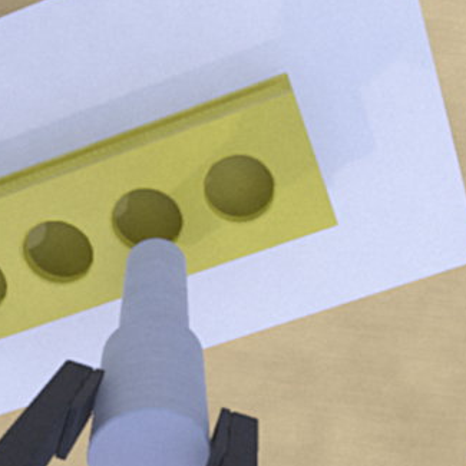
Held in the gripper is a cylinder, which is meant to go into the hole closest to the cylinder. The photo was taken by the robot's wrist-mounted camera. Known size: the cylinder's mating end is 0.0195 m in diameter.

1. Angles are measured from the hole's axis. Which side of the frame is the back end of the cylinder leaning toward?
Right

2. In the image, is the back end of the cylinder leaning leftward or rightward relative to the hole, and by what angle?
Rightward, 6°

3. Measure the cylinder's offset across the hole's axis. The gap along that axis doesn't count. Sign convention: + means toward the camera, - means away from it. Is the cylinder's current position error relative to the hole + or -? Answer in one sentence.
The error is -.

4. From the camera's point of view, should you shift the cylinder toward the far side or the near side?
The near side

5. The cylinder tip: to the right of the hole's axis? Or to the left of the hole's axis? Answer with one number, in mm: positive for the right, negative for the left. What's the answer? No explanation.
7.1

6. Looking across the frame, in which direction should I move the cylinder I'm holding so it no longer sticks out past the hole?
To the left.
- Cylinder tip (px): (156, 265)
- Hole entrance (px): (146, 222)
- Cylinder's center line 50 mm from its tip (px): (153, 355)
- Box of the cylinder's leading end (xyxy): [126, 238, 186, 291]
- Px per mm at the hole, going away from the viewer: 2.6
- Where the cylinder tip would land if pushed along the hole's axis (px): (162, 241)
